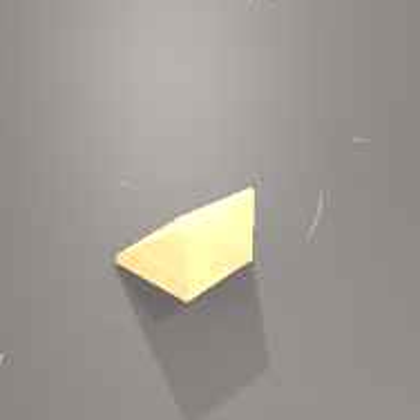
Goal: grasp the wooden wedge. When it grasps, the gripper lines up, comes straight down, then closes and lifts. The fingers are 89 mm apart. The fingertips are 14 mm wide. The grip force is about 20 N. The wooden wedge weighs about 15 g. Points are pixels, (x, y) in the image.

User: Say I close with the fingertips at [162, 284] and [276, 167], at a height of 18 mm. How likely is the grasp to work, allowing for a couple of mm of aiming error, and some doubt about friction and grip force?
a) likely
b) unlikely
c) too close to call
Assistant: a
